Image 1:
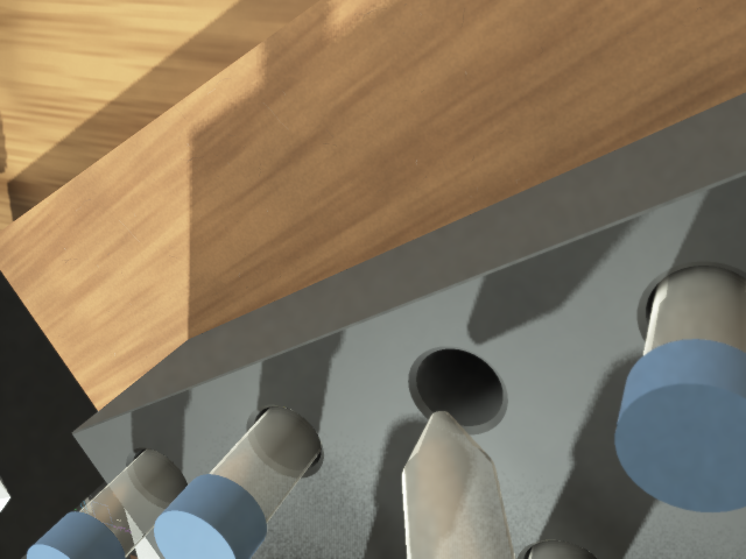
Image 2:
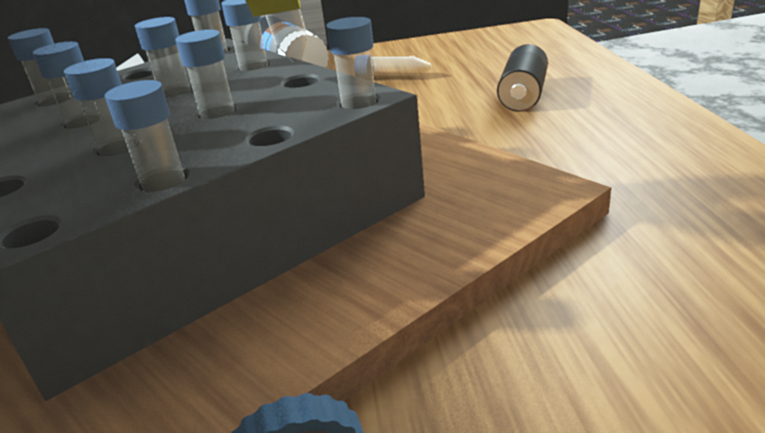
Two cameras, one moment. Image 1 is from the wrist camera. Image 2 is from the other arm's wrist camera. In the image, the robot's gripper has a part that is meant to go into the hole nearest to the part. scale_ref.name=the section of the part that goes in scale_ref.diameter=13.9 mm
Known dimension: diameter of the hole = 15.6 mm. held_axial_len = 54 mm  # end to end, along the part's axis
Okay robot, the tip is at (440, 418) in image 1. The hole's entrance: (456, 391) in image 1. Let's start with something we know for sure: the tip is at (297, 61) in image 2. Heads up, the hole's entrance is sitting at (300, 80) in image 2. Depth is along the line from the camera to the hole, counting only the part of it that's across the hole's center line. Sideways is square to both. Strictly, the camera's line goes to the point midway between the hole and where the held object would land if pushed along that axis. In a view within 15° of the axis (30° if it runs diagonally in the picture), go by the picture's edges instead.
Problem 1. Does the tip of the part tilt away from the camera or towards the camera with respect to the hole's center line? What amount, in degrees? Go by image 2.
away, 24°
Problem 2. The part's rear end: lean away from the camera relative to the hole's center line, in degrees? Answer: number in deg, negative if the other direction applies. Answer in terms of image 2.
-24
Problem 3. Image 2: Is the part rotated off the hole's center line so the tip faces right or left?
right
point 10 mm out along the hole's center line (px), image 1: (437, 425)
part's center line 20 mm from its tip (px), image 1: (454, 518)
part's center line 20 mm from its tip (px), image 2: (286, 24)
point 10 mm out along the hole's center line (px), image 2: (296, 58)
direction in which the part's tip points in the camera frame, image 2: [0.12, 0.55, 0.83]
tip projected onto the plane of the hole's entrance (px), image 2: (301, 80)
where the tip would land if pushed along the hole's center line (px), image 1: (457, 390)
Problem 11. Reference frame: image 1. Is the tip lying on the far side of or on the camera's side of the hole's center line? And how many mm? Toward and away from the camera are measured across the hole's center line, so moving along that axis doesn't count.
camera's side, 0.3 mm
